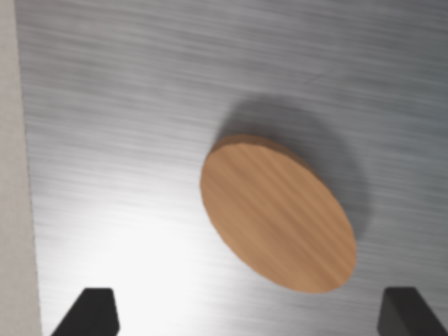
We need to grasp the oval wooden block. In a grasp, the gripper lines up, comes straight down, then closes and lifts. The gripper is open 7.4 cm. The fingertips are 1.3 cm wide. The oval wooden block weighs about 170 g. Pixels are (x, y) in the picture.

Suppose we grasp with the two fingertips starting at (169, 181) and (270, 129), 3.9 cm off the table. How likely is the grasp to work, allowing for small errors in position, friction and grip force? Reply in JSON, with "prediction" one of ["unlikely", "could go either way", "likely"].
{"prediction": "unlikely"}
